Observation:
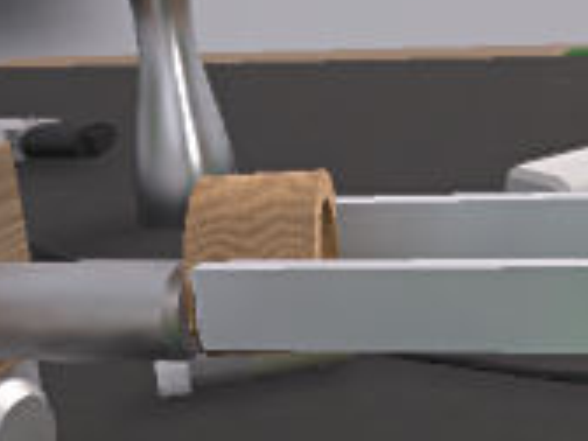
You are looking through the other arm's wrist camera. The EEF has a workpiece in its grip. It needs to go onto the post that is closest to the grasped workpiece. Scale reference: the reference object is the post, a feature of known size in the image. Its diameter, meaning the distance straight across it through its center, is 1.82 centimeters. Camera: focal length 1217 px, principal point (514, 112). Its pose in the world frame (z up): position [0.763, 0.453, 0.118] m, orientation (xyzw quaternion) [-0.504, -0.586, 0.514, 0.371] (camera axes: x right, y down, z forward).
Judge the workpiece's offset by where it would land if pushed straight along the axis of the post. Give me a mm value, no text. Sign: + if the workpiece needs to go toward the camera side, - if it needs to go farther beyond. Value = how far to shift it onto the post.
-5
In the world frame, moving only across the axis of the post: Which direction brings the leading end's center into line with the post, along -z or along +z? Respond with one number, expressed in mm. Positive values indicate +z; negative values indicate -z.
-9
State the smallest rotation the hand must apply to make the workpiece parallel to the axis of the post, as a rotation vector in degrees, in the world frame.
[2, 0, -14]
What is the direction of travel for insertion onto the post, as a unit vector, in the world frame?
[0.00, -1.00, 0.00]
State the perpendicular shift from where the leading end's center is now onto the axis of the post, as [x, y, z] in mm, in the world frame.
[-2.4, 0.0, -9.3]
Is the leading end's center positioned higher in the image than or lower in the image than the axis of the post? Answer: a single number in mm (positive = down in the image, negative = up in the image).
-8
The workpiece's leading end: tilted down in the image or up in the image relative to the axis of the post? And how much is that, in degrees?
3° down
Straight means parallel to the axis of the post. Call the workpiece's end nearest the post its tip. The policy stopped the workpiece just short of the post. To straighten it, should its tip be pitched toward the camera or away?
Its tip should be pitched away from the camera.
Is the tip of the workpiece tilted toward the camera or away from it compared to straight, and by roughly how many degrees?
Toward the camera, 14°
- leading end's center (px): (206, 266)
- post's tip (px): (196, 311)
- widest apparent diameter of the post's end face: 80 px
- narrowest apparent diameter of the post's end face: 38 px
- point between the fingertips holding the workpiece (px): (246, 268)
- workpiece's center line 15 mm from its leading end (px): (292, 261)
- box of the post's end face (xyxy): [177, 271, 215, 351]
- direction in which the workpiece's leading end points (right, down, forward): [-1.00, 0.06, -0.02]
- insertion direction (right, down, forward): [-0.97, 0.04, 0.23]
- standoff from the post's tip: 4 mm
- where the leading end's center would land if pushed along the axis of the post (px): (183, 266)
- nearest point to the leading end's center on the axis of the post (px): (219, 311)
